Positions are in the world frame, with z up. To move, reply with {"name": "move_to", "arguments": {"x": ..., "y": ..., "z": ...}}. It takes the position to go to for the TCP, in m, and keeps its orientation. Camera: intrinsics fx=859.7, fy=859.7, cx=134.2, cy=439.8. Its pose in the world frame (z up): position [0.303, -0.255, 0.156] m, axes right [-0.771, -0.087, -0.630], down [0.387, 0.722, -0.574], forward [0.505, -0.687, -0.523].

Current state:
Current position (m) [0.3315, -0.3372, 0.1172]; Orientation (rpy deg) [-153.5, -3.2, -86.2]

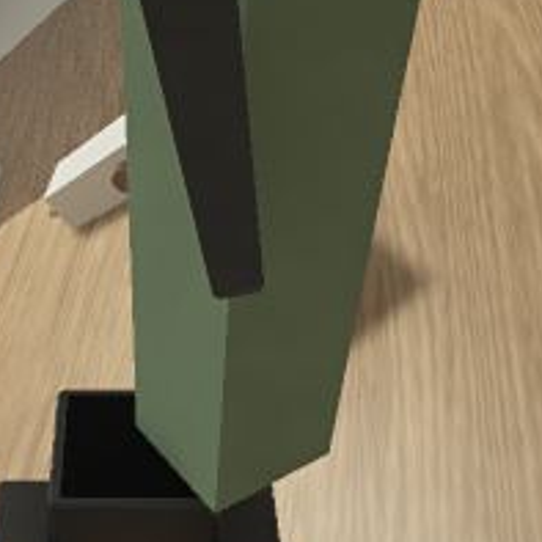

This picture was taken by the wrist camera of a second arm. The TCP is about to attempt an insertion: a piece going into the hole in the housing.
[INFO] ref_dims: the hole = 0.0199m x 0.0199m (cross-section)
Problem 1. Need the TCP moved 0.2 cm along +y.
{"name": "move_to", "arguments": {"x": 0.3315, "y": -0.3352, "z": 0.1172}}
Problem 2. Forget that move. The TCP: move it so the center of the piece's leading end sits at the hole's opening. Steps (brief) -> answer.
Now at [0.3315, -0.3372, 0.1172]
Move by [0.0107, 0.0014, 0.0081]
x: 0.3315 + 0.0107 = 0.3422
y: -0.3372 + 0.0014 = -0.3358
z: 0.1172 + 0.0081 = 0.1253
Final answer: {"name": "move_to", "arguments": {"x": 0.3422, "y": -0.3358, "z": 0.1253}}
